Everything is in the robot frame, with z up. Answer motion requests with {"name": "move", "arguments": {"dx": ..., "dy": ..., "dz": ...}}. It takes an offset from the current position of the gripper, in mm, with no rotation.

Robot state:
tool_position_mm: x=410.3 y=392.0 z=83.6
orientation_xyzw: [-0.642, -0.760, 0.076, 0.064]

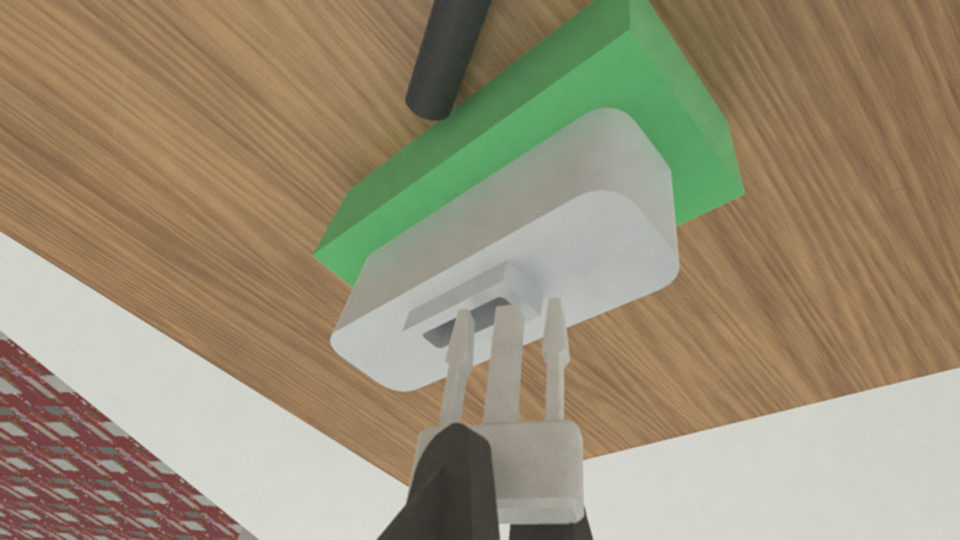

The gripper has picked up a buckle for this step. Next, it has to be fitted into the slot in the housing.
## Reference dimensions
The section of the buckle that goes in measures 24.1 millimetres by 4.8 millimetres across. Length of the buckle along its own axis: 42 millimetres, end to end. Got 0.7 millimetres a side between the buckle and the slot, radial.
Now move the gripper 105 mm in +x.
{"name": "move", "arguments": {"dx": 105.0, "dy": 0.0, "dz": 0.0}}
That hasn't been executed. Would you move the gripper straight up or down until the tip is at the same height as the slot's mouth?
{"name": "move", "arguments": {"dx": 0.0, "dy": 0.0, "dz": -3.3}}
